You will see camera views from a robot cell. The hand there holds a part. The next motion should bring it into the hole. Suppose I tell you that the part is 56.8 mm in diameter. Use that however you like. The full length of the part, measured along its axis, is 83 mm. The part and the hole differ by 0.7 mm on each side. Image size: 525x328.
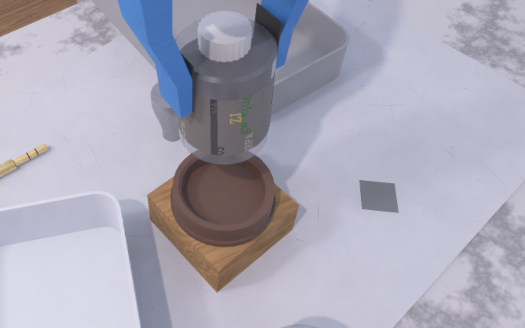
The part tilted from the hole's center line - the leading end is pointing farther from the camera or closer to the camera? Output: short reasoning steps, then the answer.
Leading end at [223, 131]
50 mm back along its center line: [224, 73]
If it were straight, that would be at [227, 76]
The difference has a component of 2.9 px farther from the camera
At about 1.25 px/mm, that's 2.9 / 1.25 = 2.3 mm
Its upper end leans asin(2.3 / 50) = 3° that way, so its leading end points closer to the camera
=> Closer
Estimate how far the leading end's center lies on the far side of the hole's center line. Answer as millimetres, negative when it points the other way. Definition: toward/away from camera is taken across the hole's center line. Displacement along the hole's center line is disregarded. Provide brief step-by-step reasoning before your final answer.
Leading end at [223, 131], hole at [223, 185]
Gap along the axis ≈ 44.1 mm
Pushed straight in, it lands at [220, 171]
Its miss has a component of 13.8 px farther from the camera
Scale that way ≈ 1.2 px/mm
Offset = 13.8 / 1.2 = 11.5 mm
=> 11.5
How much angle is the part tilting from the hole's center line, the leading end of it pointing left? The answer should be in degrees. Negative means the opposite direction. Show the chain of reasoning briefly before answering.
Leading end at [223, 131]
50 mm back along its center line: [224, 73]
If it were straight, that would be at [227, 76]
The difference has a component of 3.4 px left
At about 1.76 px/mm, that's 3.4 / 1.76 = 1.9 mm
Its upper end leans asin(1.9 / 50) = 2° that way, so its leading end points right
=> -2
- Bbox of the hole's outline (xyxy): [181, 151, 265, 222]
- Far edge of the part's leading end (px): [225, 102]
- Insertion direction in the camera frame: [0.02, 0.63, 0.78]
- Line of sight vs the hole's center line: 33°
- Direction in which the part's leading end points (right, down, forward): [0.05, 0.66, 0.75]
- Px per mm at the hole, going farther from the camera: 1.2
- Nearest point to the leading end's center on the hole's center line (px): [226, 146]
